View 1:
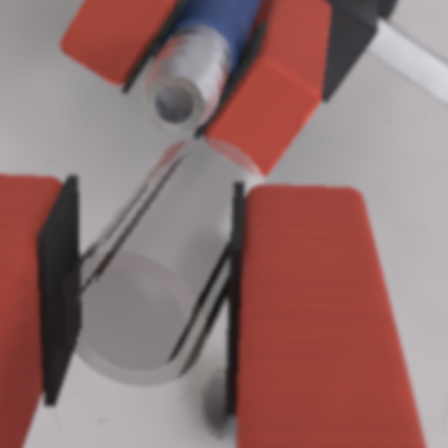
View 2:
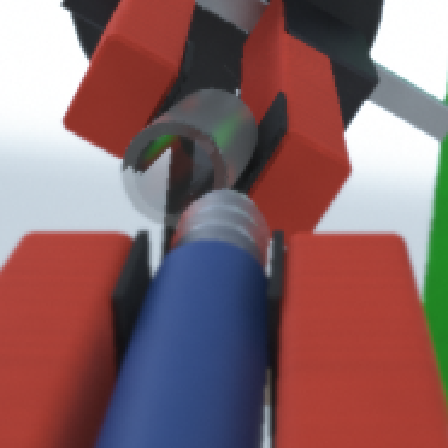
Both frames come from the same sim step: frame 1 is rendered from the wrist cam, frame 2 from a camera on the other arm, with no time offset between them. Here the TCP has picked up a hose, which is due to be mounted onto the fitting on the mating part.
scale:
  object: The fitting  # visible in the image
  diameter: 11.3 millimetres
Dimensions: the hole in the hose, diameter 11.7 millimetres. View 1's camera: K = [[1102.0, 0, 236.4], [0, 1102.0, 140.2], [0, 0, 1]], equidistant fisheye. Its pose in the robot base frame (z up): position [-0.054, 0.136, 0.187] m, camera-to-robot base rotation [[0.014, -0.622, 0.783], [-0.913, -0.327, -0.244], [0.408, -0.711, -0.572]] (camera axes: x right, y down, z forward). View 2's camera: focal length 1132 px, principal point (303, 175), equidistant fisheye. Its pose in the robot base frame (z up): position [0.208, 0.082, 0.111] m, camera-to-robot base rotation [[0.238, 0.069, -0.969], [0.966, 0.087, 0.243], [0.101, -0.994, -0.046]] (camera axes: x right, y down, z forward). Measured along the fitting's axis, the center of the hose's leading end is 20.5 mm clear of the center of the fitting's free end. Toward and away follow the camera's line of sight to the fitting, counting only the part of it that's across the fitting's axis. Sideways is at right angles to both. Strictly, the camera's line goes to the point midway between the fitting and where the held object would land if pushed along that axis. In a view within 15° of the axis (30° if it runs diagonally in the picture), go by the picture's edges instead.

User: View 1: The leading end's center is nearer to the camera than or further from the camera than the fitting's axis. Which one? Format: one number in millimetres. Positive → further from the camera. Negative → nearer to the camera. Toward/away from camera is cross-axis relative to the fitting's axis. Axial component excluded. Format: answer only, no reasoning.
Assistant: +1.5
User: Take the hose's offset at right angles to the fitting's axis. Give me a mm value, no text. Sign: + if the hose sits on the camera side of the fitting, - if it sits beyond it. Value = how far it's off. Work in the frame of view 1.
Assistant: -1.5
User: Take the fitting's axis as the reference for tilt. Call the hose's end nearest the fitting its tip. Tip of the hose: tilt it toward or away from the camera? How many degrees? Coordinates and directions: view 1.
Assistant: Away, 3°
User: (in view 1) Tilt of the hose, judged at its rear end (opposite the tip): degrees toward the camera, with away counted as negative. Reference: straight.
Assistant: -3°
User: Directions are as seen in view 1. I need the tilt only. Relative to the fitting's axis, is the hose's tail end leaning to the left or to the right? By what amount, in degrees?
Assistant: Left, 6°
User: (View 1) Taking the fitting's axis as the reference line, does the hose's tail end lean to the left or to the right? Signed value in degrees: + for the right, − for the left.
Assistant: -6
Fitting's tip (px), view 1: (174, 105)
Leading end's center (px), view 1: (207, 194)
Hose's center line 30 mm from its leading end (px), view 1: (135, 311)
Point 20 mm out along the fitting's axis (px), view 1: (148, 157)
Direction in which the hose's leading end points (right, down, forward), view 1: [0.22, -0.35, 0.91]
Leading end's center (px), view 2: (173, 175)
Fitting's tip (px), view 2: (225, 223)
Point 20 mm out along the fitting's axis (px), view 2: (235, 177)
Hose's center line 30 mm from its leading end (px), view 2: (210, 136)
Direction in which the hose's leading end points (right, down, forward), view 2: [-0.09, 0.22, -0.97]
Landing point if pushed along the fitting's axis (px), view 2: (155, 221)
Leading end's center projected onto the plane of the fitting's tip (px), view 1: (226, 137)
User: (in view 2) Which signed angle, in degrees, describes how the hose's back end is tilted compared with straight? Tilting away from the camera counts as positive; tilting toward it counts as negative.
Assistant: +2°
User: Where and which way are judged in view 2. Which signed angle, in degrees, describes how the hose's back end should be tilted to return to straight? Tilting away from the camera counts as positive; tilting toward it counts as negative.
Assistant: -2°
